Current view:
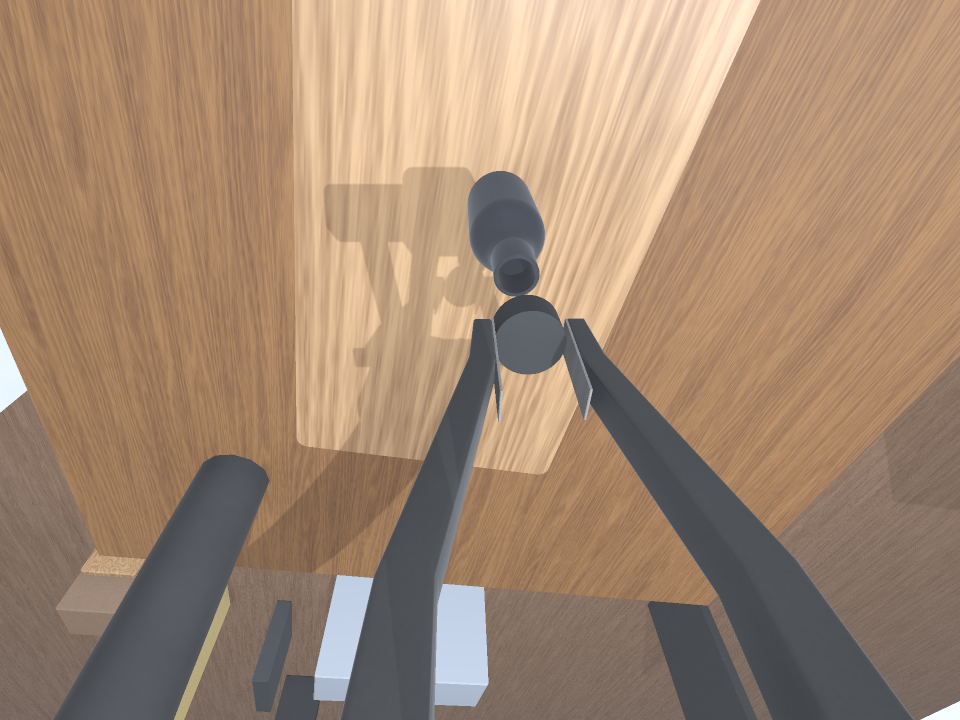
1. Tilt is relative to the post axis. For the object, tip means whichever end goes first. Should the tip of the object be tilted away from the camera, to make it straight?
No
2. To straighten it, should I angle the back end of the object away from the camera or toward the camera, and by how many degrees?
Away from the camera, 5 degrees
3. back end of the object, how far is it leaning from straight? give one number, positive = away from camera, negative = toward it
-5°
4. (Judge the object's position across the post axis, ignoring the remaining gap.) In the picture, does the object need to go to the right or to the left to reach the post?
It needs to go to the right.
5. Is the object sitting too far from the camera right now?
Yes
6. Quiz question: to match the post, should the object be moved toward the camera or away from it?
Toward it
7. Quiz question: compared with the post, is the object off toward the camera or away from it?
Away from it
